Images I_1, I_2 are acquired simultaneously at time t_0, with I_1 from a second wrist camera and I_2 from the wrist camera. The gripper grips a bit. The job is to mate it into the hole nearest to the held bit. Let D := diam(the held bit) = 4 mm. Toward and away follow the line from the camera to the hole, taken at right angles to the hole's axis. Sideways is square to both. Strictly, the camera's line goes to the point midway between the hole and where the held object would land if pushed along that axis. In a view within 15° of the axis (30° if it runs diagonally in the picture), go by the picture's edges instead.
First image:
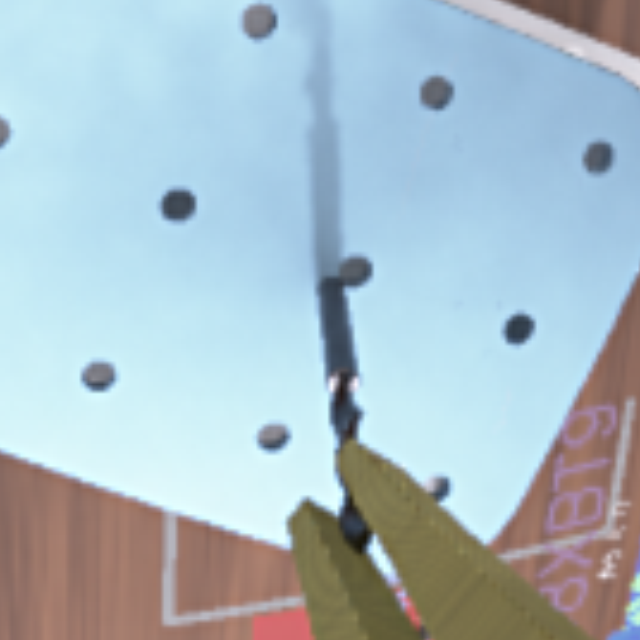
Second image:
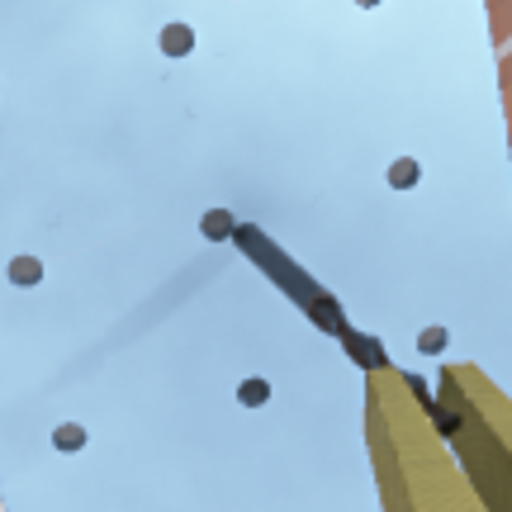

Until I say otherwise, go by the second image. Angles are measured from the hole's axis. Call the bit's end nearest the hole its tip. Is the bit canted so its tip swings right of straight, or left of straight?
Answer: Left

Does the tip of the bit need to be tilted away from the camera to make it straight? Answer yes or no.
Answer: yes

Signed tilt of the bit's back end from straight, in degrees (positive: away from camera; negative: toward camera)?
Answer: +6°

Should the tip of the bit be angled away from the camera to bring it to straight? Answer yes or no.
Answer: yes

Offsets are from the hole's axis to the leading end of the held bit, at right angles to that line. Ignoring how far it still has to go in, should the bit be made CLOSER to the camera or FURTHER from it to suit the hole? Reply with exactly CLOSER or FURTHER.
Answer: CLOSER

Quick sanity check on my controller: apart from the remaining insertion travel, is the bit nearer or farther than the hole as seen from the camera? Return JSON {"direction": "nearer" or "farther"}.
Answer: {"direction": "farther"}

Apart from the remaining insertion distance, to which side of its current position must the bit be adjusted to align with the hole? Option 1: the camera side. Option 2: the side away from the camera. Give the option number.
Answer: 1

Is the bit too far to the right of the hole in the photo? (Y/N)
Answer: Y

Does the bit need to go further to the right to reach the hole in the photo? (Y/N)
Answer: N
